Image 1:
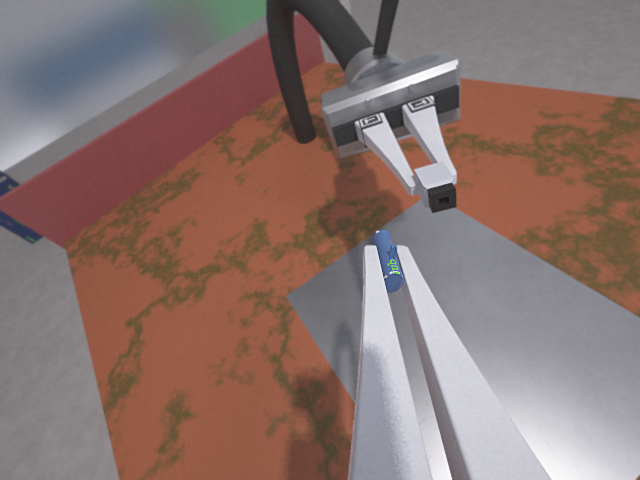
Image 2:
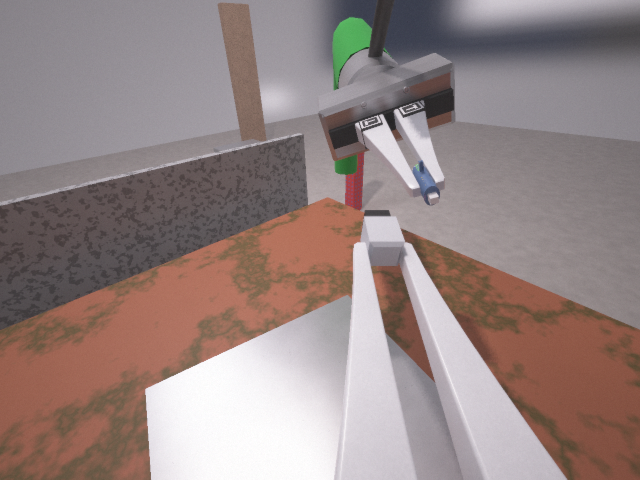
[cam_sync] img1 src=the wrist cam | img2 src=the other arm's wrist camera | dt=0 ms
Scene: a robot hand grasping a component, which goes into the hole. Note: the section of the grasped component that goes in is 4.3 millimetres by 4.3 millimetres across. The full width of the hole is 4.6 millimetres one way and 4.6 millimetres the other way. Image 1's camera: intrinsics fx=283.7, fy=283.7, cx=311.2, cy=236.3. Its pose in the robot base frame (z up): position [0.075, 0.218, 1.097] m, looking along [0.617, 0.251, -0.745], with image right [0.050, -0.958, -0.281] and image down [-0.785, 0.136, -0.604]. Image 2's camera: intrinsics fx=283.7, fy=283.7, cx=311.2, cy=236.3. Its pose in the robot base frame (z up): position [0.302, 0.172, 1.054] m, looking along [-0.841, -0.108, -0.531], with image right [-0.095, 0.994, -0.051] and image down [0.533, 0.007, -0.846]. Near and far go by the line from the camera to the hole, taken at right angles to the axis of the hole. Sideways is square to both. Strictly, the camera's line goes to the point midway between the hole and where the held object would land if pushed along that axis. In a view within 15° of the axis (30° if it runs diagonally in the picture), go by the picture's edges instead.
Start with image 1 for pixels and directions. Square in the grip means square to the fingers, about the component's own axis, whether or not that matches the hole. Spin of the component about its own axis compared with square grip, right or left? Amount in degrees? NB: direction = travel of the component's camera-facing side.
Can't tell exactly from this view: somewhere between 28 degrees left and 5 degrees right. A closer look or another angle would help.

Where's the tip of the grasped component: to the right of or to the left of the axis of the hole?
Left

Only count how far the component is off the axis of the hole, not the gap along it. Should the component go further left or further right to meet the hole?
right

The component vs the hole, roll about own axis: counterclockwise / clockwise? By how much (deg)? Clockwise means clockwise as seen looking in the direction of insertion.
Hard to tell from this view: probably between 32 degrees clockwise and 1 degree counterclockwise. I'd look again from closer, or from another side.
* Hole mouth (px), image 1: [443, 201]
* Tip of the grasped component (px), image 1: [380, 234]
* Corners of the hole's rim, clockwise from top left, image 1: [438, 198], [448, 196], [449, 203], [439, 206]
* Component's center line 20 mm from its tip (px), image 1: [387, 265]
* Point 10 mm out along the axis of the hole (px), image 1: [451, 213]
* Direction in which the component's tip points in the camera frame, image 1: [0.01, -0.66, 0.75]
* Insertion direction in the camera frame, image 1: [0.01, -0.66, 0.75]
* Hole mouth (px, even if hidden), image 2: [375, 219]
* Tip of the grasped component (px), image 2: [434, 200]
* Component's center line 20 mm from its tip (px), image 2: [423, 181]
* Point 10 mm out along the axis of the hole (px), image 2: [371, 207]
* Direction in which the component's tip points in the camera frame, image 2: [0.00, 0.66, -0.75]
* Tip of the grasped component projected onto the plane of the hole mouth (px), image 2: [443, 217]
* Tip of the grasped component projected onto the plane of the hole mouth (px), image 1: [375, 216]
